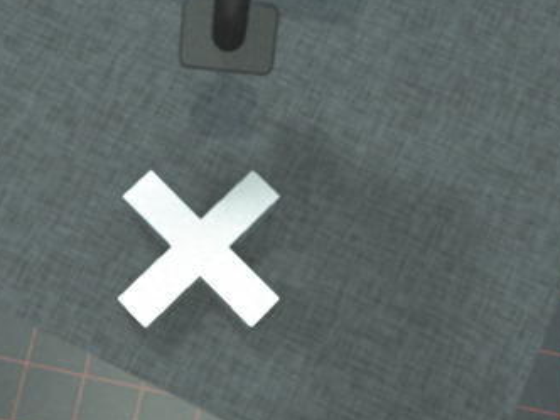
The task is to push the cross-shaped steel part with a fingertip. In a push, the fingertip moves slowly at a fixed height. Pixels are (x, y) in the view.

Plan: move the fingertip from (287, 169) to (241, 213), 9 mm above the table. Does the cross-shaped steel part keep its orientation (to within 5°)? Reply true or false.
true
